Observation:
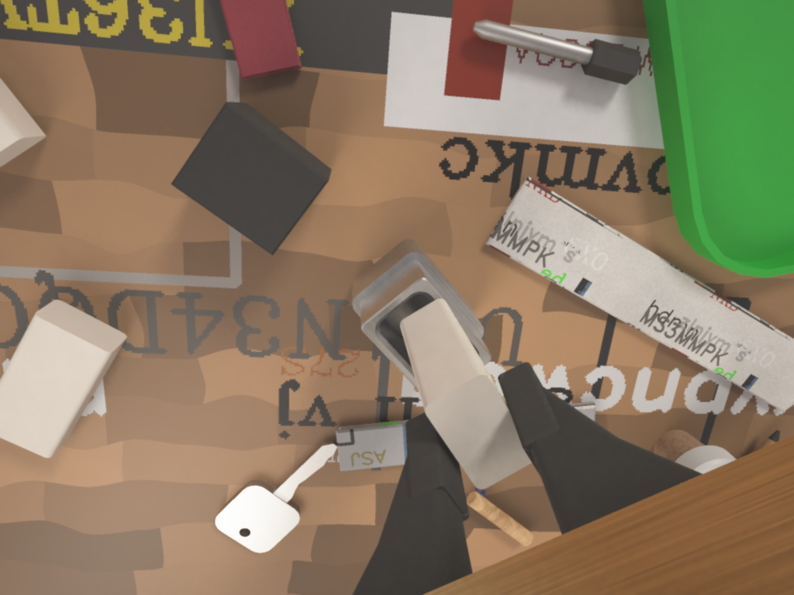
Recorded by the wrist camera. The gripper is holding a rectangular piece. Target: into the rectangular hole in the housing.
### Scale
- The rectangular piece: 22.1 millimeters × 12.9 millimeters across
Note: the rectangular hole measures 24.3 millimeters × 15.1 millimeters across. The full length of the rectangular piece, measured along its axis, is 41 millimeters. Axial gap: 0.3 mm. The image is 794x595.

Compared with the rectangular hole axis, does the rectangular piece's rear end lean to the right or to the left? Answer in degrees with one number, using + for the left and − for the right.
-1

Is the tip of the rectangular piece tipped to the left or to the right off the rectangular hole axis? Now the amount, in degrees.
Left, 1°

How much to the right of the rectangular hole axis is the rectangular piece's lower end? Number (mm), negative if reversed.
3

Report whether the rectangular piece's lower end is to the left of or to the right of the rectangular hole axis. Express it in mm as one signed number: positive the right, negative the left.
3

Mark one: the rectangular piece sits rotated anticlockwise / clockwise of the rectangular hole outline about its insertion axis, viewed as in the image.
clockwise

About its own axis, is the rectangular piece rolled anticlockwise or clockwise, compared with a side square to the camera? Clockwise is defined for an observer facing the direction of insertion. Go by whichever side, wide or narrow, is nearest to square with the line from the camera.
Anticlockwise

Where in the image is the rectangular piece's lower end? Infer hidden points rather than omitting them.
[441, 343]

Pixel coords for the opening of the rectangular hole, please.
[428, 343]

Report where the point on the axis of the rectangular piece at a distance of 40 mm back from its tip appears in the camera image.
[480, 432]

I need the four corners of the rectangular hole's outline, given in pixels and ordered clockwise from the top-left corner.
[374, 328], [421, 290], [480, 358], [434, 393]

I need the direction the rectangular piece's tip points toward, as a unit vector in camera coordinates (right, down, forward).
[-0.10, -0.33, 0.94]

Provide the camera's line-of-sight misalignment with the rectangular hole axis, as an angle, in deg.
25°

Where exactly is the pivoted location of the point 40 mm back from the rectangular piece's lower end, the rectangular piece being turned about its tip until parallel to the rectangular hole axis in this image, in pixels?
[477, 432]

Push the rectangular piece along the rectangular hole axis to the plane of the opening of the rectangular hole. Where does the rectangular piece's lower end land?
[441, 343]
